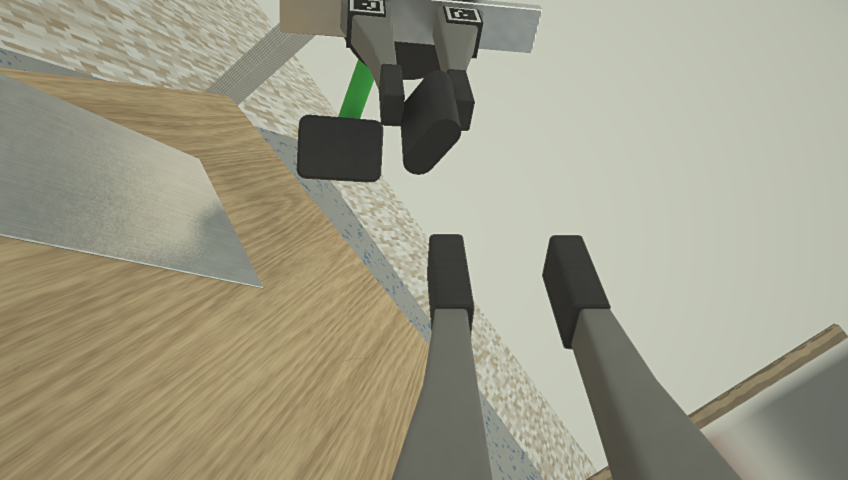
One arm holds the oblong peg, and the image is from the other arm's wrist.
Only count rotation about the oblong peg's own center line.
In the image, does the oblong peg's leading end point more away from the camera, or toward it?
Toward
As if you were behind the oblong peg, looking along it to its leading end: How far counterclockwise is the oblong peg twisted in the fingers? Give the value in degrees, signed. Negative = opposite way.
30
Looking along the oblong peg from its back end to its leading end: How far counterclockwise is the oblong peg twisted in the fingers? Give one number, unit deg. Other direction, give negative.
30
